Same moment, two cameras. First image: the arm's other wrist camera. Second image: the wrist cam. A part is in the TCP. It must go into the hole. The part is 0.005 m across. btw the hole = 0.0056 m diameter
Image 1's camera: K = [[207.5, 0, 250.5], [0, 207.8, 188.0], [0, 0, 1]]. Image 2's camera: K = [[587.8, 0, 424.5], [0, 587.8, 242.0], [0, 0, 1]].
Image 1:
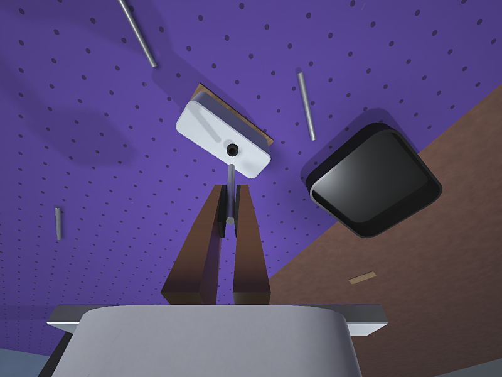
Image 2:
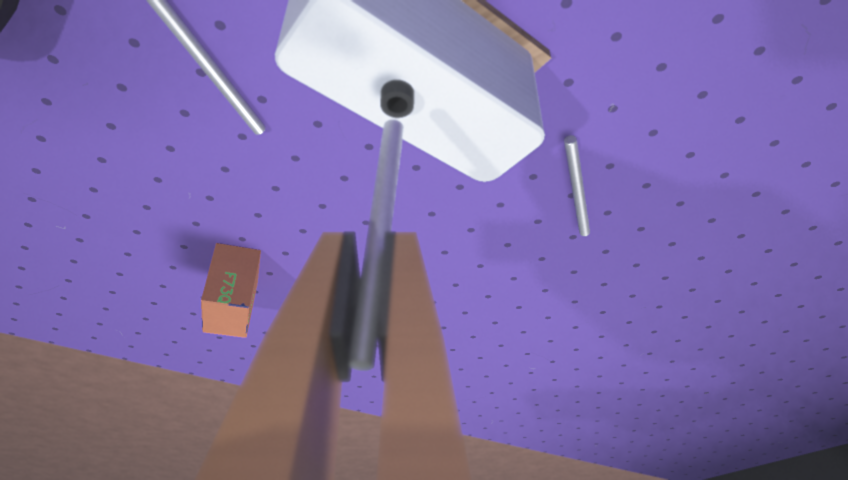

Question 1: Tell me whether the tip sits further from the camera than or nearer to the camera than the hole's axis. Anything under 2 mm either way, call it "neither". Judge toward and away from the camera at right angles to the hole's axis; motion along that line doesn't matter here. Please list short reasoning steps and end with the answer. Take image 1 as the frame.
Image 1: tip at (231, 166), hole at (232, 151)
Image 2: tip at (393, 125), hole at (397, 105)
Let g be the gap along the axis, d the offset away from image 1's camera, and s the offset to the right in image 1
s ≈ 1.1 mm
In image 1 it looks 11.3 mm out along the axis: 0.42 g + 0.91 d - 0.01 s = 11.3
In image 2 it looks 5.0 mm out along the axis: 0.66 g - 0.75 d - 0.08 s = 5.0
Solving: g = 14.3 mm, d = 5.8 mm
=> further
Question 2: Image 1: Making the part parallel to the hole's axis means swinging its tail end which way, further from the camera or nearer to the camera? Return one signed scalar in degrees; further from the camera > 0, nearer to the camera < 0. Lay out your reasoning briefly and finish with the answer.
Tip at (231, 166)
50 mm back along its center line: (230, 206)
If it were straight, that would be at (225, 210)
The difference has a component of 4.3 px nearer to the camera
At about 1.39 px/mm, that's 4.3 / 1.39 = 3.1 mm
Its tail end leans asin(3.1 / 50) = 4° that way, so its tip points further from the camera
=> 4
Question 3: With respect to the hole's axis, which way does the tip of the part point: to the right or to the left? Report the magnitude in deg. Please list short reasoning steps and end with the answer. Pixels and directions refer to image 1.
Tip at (231, 166)
50 mm back along its center line: (230, 206)
If it were straight, that would be at (225, 210)
The difference has a component of 4.9 px to the right
At about 1.83 px/mm, that's 4.9 / 1.83 = 2.7 mm
Its tail end leans asin(2.7 / 50) = 3° that way, so its tip points to the left
=> 3° left
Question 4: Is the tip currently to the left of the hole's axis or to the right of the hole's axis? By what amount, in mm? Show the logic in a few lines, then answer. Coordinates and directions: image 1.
Tip at (231, 166), hole at (232, 151)
Gap along the axis ≈ 14.3 mm
Pushed straight in, it lands at (232, 158)
Its miss has a component of 1.4 px to the right
Scale that way ≈ 1.26 px/mm
Offset = 1.4 / 1.26 = 1.1 mm
=> 1.1 mm right
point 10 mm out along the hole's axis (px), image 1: (231, 157)
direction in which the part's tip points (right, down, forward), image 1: [-0.07, -0.53, 0.85]
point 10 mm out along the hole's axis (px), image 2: (395, 131)
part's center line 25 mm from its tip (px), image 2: (382, 208)
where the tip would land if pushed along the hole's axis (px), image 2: (395, 87)
